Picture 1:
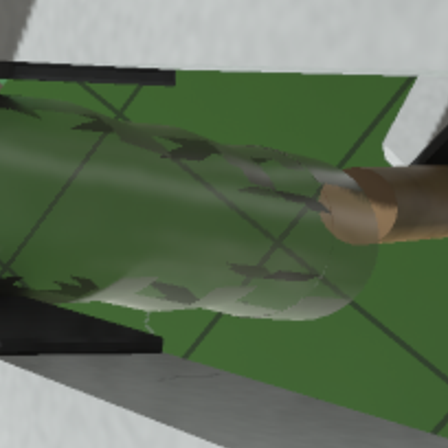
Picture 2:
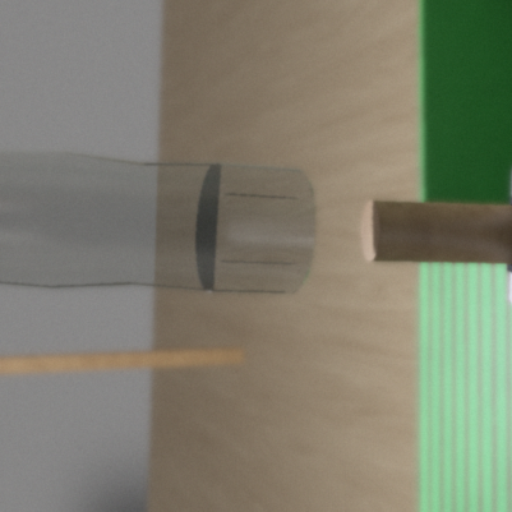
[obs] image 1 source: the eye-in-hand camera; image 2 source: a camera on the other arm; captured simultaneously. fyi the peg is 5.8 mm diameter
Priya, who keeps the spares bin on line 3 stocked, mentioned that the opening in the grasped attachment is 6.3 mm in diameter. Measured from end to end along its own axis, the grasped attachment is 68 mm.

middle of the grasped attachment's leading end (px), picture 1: (295, 237)
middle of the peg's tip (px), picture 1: (357, 206)
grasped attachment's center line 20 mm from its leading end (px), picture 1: (163, 218)
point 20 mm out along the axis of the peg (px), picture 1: (220, 213)
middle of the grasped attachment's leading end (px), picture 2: (295, 230)
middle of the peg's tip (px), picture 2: (369, 230)
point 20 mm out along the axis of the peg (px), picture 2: (150, 224)
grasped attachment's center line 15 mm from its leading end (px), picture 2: (133, 223)
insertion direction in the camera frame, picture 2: [0.95, 0.05, 0.30]
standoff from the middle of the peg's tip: 6.5 mm
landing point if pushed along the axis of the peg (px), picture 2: (361, 232)
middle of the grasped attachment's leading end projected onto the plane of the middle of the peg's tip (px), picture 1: (336, 234)

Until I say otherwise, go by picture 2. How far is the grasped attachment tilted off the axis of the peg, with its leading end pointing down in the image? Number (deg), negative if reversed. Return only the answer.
+1

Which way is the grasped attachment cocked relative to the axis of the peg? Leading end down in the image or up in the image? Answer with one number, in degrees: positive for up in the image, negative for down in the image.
-1

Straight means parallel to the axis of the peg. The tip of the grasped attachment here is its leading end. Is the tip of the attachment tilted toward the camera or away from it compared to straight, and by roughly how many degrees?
Away from the camera, 7°

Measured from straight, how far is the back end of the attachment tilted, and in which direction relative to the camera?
7°, toward the camera

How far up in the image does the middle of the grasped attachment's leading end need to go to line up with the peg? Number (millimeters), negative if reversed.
+0.2

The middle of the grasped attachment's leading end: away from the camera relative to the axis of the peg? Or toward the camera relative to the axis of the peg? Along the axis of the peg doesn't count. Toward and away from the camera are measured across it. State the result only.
away

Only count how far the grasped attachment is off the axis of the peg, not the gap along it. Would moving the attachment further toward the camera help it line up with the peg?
Yes

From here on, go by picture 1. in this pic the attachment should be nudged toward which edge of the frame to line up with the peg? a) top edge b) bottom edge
a

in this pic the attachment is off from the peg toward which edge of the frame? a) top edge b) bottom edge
b
